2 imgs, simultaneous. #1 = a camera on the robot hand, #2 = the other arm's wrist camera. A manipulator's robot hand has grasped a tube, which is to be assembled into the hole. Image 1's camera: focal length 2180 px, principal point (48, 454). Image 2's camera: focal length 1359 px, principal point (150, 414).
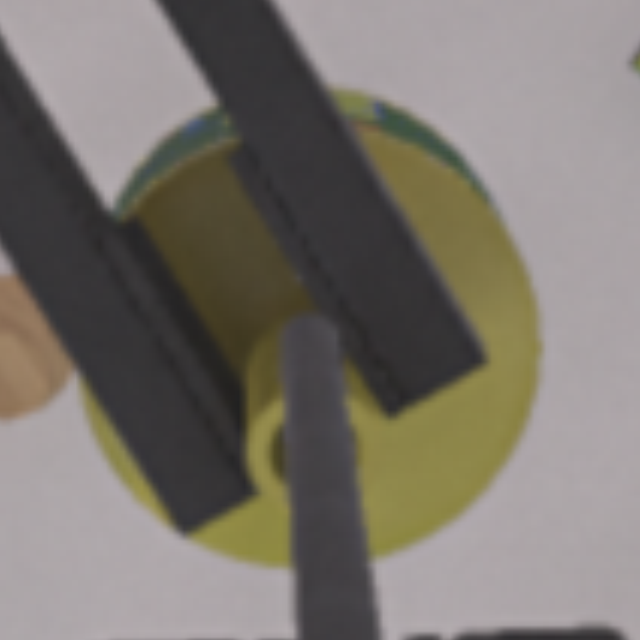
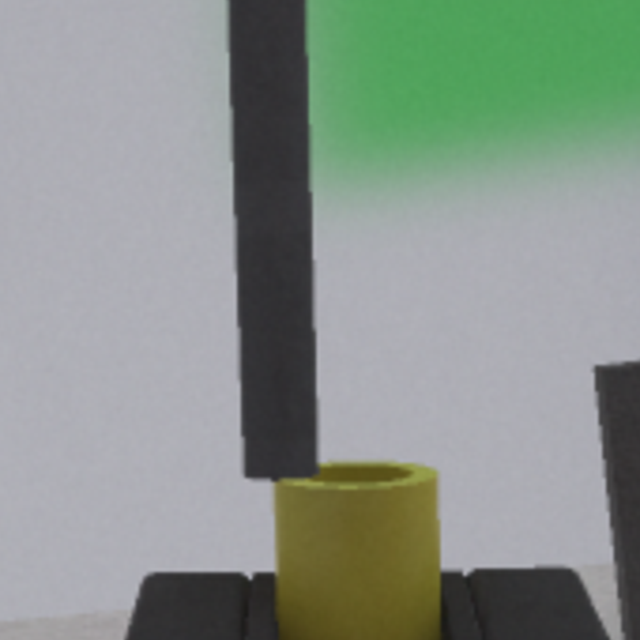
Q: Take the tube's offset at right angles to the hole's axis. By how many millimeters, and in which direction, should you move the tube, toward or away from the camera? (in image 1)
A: 12.5 mm away from the camera
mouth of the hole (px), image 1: (315, 452)
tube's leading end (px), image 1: (309, 341)
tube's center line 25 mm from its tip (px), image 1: (316, 412)
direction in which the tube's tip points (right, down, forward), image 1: [0.09, -0.31, 0.95]
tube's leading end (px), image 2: (281, 474)
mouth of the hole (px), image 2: (355, 473)
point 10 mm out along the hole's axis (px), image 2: (352, 354)
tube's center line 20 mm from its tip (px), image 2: (272, 209)
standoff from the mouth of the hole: 2.0 mm
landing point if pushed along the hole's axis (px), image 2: (281, 499)
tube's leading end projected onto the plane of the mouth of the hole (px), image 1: (308, 336)
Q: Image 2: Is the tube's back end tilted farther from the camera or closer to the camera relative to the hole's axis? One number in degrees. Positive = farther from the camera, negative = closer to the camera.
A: 0
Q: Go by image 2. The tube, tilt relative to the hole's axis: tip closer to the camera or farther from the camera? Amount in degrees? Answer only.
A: 0 deg
